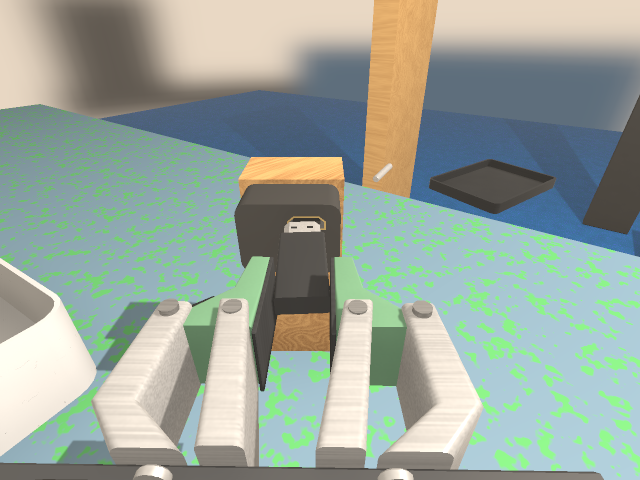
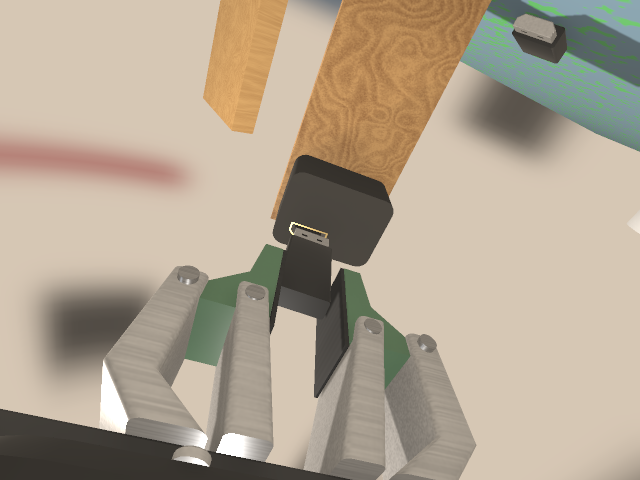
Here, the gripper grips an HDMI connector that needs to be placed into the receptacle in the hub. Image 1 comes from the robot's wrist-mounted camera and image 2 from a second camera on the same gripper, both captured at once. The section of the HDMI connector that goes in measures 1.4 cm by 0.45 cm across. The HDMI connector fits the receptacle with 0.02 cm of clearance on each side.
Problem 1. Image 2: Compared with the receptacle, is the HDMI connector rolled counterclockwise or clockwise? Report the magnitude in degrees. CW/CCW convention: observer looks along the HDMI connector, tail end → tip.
0 degrees
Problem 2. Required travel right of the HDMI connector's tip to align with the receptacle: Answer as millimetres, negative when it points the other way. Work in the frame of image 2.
-1.5
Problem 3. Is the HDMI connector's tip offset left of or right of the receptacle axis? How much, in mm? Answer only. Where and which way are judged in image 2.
1.5 mm right
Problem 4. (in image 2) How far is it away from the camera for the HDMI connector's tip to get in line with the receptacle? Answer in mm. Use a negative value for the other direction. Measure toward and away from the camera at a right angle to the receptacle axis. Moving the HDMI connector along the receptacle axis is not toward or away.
-0.4
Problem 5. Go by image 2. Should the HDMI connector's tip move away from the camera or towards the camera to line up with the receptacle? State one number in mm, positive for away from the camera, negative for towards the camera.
-0.4
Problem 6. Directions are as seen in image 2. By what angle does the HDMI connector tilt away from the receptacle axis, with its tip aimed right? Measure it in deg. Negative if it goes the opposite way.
2
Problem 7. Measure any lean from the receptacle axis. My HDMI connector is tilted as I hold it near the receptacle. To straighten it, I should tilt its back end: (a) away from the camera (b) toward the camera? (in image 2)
a
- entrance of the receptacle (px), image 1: (306, 223)
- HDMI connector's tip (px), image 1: (302, 226)
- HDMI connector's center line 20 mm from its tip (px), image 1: (302, 257)
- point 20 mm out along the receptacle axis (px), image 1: (303, 250)
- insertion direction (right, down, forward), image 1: [0.02, -0.52, 0.85]
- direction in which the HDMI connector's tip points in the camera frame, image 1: [-0.04, -0.58, 0.81]
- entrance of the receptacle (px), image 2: (307, 233)
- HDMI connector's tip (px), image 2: (310, 237)
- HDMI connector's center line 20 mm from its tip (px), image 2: (306, 263)
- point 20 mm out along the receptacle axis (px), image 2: (305, 262)
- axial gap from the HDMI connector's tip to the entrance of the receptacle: 2.3 mm
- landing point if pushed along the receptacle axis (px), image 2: (311, 234)
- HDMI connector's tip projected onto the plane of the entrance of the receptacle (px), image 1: (302, 223)
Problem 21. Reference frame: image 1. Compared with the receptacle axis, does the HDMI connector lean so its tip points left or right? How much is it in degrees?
4 degrees left
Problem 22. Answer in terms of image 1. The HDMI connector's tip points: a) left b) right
a
